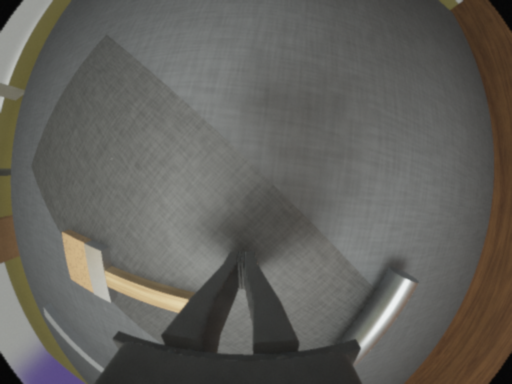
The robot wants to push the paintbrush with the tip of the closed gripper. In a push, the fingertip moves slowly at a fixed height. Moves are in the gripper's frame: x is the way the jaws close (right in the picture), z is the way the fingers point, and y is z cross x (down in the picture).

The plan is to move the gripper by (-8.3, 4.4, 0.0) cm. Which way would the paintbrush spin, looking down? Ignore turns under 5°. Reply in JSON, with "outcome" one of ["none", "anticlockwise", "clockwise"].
{"outcome": "clockwise"}
